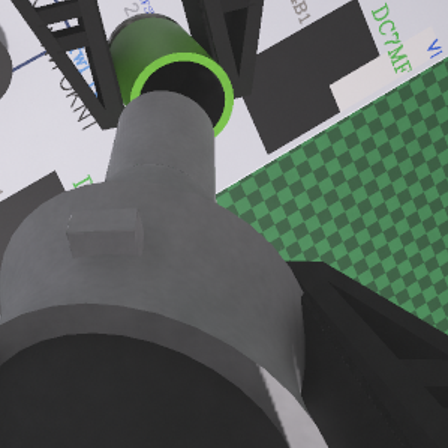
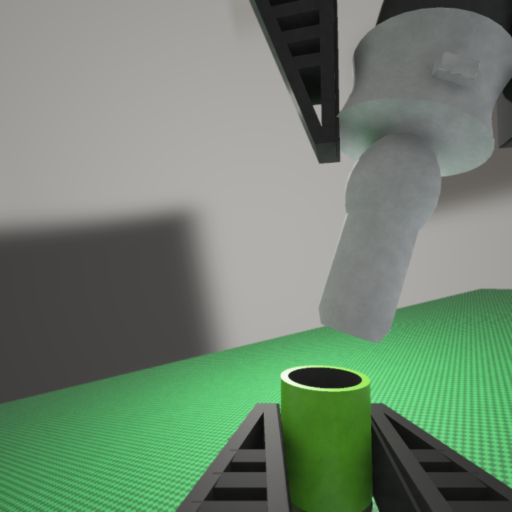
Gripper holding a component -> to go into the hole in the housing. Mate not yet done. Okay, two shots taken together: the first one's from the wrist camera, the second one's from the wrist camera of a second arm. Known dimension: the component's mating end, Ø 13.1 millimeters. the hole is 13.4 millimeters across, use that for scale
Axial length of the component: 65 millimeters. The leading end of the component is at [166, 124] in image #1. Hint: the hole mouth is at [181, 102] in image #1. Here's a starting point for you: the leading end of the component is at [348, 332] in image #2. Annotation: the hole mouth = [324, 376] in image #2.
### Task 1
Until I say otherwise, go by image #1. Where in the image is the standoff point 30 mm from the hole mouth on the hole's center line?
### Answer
[256, 207]
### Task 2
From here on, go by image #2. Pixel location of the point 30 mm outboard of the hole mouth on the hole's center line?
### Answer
[322, 215]
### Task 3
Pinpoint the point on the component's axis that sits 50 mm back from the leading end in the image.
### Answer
[422, 83]
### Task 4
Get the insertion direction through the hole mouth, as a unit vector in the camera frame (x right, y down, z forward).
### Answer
[0.00, 1.00, -0.07]
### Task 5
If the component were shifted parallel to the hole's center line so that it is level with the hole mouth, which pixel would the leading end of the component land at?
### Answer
[349, 378]
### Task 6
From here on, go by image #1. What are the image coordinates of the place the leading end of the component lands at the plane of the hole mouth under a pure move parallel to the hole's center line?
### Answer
[152, 102]
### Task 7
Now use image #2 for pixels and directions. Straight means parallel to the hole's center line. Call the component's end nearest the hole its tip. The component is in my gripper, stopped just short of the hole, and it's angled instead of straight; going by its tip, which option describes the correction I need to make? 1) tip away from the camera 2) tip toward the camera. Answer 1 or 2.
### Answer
1
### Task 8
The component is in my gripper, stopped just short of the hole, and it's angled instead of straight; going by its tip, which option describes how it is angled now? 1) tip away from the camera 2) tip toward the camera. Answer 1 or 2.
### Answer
2
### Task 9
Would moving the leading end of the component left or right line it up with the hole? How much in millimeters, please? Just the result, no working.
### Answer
Left, 4.5 mm
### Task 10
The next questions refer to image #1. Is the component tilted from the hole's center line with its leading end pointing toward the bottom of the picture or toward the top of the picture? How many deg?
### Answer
Up, 5°
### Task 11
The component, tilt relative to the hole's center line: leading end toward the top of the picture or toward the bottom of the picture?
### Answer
Up
